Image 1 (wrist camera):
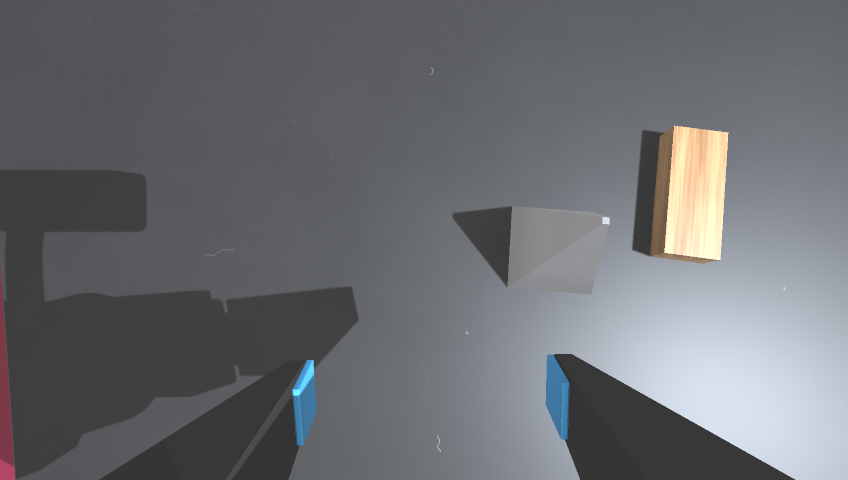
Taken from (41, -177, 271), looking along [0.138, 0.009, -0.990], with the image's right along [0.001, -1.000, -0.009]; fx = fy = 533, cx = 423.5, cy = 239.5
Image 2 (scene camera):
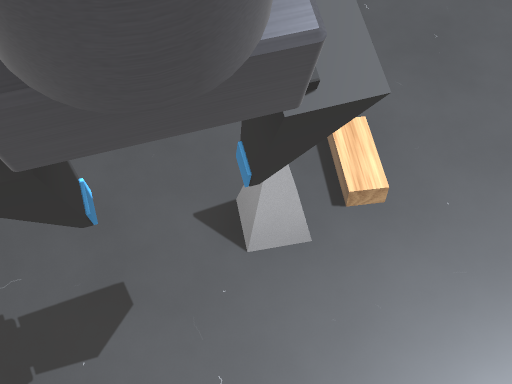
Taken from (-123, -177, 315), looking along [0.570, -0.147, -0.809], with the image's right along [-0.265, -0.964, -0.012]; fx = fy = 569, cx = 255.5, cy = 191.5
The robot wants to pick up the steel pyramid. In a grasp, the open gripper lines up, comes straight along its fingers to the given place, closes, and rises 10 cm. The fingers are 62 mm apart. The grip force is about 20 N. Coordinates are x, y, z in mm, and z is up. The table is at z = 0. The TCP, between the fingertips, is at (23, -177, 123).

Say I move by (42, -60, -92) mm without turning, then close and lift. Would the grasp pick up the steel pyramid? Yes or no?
Yes
